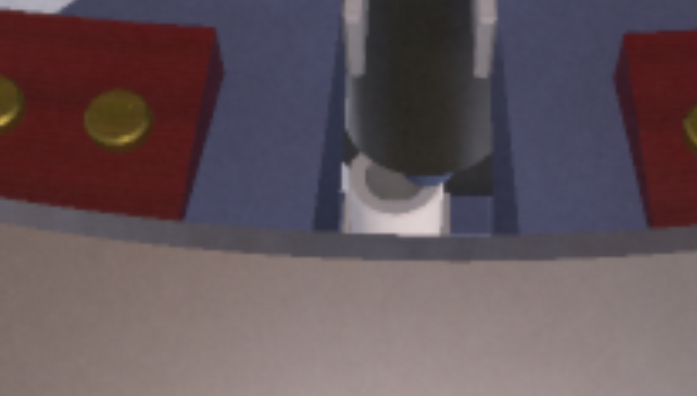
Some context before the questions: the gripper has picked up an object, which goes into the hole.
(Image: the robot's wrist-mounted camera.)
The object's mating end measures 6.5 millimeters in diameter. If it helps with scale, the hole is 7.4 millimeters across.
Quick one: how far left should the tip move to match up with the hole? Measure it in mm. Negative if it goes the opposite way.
4

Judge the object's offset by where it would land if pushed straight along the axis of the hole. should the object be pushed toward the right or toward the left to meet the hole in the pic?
toward the left

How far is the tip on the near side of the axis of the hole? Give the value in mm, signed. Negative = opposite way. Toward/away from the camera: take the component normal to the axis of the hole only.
0
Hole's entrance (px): (395, 176)
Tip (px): (427, 165)
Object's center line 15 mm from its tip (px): (426, 93)
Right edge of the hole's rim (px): (426, 177)
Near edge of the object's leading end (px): (427, 188)
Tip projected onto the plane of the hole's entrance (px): (427, 176)
